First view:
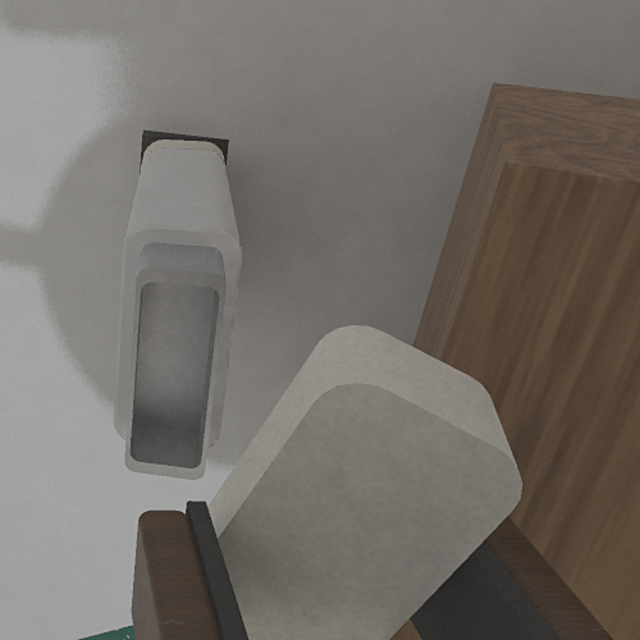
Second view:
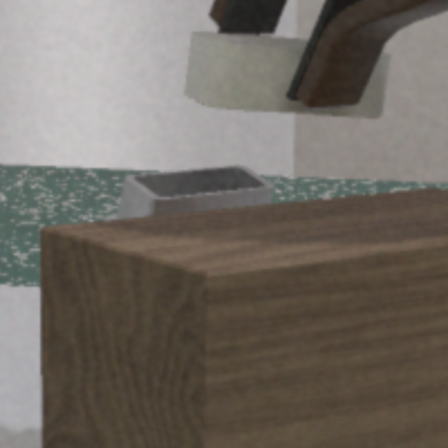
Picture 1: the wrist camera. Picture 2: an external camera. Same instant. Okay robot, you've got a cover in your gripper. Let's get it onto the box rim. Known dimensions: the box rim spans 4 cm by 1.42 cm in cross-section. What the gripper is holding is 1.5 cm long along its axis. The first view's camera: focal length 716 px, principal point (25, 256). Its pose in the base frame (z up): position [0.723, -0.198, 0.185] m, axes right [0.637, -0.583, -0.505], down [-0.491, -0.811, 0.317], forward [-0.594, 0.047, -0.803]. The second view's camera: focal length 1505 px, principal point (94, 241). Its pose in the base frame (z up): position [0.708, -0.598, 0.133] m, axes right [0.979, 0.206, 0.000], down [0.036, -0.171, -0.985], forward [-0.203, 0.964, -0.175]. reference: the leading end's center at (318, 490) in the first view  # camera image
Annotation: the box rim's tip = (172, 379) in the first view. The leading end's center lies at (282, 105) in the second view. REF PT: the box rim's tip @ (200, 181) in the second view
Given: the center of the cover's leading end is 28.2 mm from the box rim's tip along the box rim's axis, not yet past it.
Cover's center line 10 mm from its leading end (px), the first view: (315, 542)
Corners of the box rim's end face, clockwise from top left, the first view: (137, 267), (227, 274), (204, 481), (123, 470)
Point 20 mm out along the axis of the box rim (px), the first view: (169, 451)
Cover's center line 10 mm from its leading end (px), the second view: (288, 63)
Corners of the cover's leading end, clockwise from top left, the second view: (178, 91), (354, 103), (388, 119), (205, 108)
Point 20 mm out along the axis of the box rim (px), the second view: (218, 108)
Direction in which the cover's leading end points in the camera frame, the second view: [-0.11, 0.96, 0.26]
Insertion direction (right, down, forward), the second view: [-0.18, 0.89, 0.42]
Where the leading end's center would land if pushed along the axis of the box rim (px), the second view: (255, 212)
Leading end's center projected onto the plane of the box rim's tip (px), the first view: (289, 376)

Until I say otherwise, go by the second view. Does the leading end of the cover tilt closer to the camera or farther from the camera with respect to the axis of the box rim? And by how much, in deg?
Closer, 9°

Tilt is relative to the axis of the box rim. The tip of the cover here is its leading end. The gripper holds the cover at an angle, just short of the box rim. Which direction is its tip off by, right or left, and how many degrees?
Right, 6 degrees

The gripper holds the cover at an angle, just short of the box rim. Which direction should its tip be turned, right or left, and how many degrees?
Left, 6 degrees

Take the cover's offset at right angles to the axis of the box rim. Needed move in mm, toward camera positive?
-11.3 mm

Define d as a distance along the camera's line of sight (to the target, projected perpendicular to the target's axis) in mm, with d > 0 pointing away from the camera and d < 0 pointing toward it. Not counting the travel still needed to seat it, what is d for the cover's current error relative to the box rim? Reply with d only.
-11.3

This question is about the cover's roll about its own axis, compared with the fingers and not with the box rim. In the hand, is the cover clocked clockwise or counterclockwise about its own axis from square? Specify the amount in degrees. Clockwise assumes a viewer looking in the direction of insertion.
Clockwise, 22°

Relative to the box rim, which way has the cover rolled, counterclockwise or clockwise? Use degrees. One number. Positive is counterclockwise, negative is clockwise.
-21

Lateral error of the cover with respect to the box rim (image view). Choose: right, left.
Right

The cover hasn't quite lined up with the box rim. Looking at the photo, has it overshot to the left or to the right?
It has overshot to the right.
